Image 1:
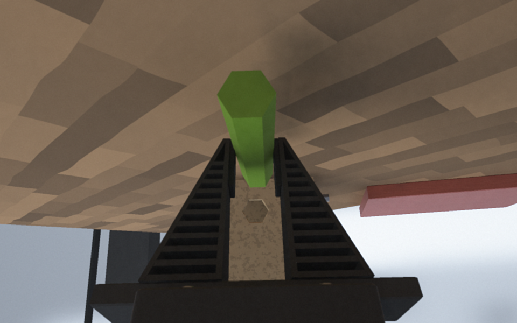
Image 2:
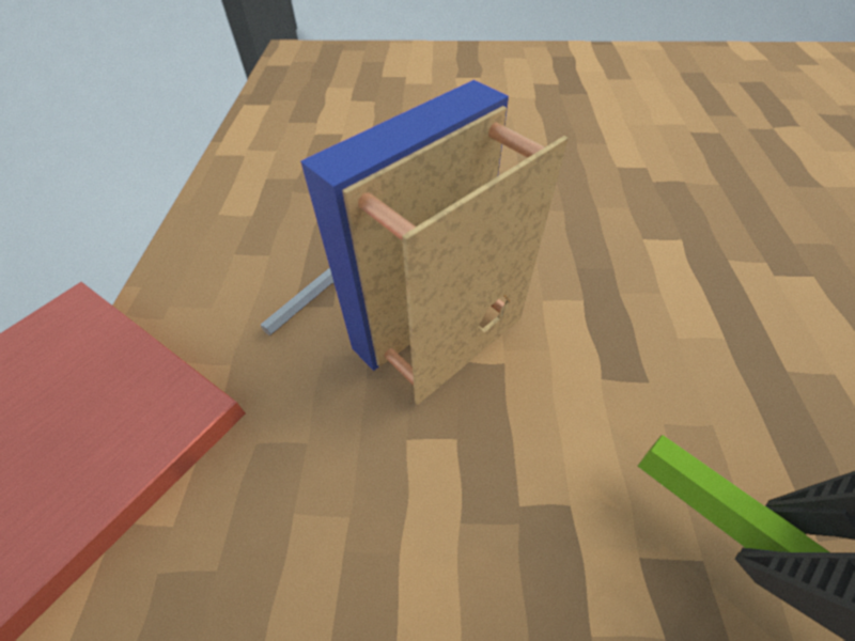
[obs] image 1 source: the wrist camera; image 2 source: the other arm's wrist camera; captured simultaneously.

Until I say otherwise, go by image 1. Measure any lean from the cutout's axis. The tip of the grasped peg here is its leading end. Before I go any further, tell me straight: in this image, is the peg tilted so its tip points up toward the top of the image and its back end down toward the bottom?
Yes
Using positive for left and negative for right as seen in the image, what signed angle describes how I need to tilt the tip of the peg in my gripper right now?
2°
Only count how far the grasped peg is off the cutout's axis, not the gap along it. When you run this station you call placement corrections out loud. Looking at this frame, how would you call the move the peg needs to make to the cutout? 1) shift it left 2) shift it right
1
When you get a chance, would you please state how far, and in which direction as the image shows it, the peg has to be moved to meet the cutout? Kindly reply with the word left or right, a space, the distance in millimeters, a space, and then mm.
left 1 mm
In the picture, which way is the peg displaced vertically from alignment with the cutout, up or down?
Up
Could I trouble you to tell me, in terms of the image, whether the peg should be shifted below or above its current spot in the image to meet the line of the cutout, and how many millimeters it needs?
Below, 6 mm
